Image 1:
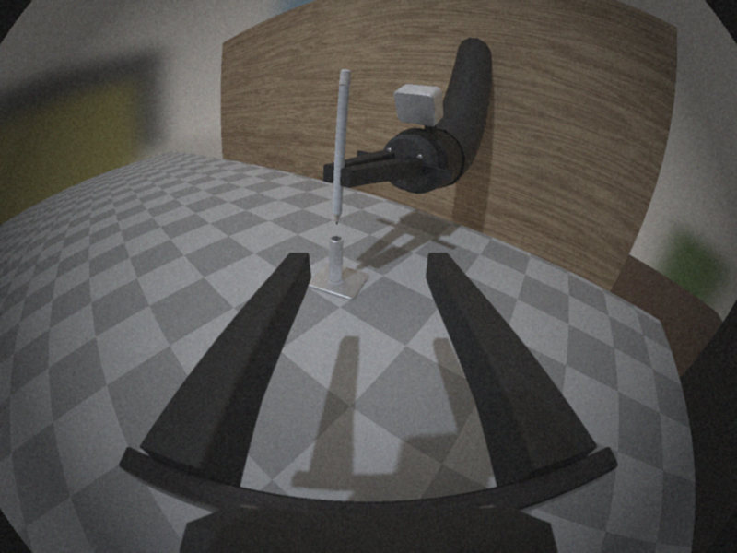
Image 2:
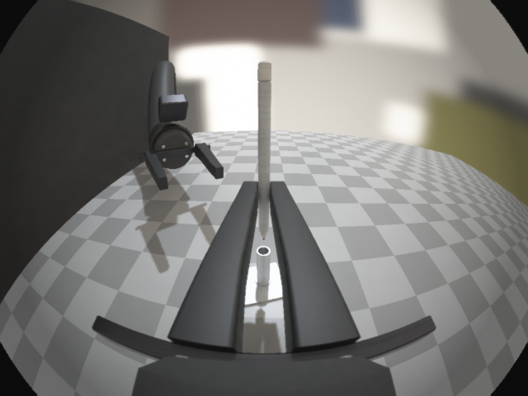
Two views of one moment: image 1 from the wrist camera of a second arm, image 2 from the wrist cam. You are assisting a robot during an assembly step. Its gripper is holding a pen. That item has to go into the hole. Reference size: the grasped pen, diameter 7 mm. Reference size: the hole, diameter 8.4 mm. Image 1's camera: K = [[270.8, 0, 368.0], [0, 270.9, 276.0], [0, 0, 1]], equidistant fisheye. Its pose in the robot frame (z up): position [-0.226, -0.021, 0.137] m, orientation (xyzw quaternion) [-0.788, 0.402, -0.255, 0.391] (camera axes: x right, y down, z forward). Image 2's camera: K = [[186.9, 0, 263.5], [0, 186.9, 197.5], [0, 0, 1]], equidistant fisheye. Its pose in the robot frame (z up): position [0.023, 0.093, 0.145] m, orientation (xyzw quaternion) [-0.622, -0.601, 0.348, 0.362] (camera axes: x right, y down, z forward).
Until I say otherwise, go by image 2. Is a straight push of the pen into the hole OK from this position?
Yes. It's lined up and straight, so push it straight in.
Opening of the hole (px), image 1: (336, 238)
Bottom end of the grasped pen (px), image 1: (336, 224)
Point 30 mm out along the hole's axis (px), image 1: (337, 201)
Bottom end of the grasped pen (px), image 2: (263, 239)
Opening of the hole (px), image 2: (263, 250)
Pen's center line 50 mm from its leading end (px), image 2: (264, 175)
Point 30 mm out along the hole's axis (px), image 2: (263, 219)
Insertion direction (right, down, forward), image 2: [0.00, 0.87, 0.50]
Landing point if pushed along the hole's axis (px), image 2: (263, 250)
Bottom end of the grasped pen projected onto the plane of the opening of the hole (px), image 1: (336, 238)
